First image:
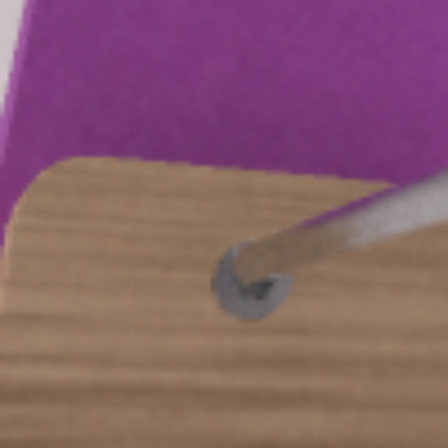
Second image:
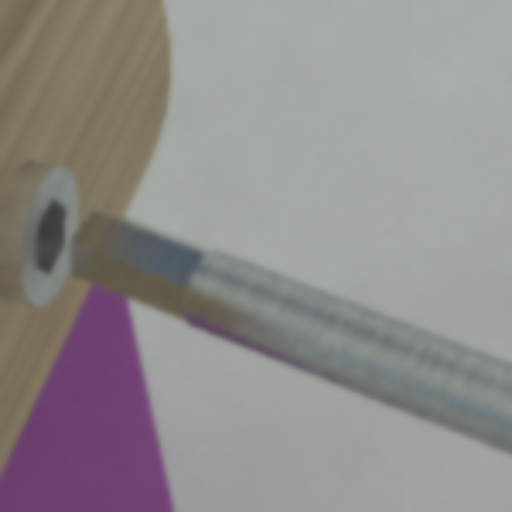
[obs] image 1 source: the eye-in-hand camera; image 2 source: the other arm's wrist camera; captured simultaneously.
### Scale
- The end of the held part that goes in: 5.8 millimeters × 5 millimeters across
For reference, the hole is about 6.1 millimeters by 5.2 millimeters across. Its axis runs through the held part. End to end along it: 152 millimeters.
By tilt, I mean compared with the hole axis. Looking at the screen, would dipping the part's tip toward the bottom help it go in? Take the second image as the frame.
Yes
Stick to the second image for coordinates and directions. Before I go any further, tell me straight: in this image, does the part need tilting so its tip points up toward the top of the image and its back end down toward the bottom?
No
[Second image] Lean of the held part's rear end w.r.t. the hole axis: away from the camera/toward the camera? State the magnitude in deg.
6° toward
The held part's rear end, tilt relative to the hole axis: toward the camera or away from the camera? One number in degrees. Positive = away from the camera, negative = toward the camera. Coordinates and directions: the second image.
-6
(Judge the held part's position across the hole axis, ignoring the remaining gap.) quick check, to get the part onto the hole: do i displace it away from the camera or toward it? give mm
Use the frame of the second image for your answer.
toward the camera, 2 mm
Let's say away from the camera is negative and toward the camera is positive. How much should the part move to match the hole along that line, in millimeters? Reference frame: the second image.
+2 mm
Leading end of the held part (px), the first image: [250, 265]
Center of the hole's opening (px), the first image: [254, 278]
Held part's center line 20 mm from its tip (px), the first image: [325, 237]
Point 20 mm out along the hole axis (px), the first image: [298, 257]
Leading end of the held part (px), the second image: [86, 241]
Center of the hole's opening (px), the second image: [51, 236]
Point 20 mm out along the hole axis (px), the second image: [315, 282]
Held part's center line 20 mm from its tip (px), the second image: [328, 336]
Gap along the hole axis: 0.002 m
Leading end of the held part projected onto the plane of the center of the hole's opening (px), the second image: [60, 237]
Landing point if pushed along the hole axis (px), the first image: [246, 267]
